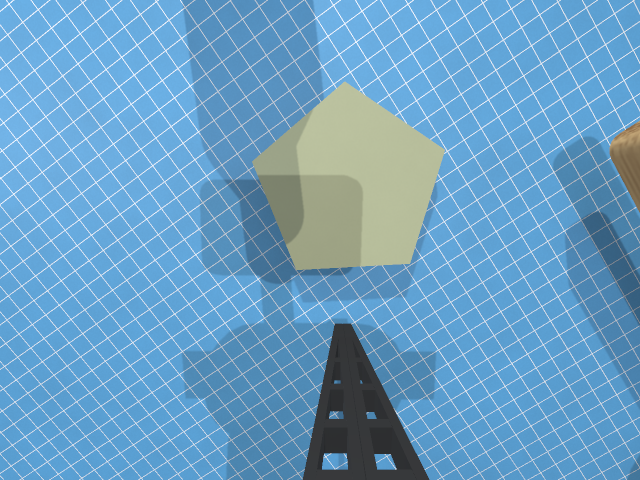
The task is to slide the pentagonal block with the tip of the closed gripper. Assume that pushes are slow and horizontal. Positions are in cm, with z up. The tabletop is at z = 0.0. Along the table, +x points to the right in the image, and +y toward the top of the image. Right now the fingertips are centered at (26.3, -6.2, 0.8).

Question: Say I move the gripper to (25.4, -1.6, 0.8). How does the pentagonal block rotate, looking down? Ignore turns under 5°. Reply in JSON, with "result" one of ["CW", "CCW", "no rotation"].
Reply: {"result": "CW"}
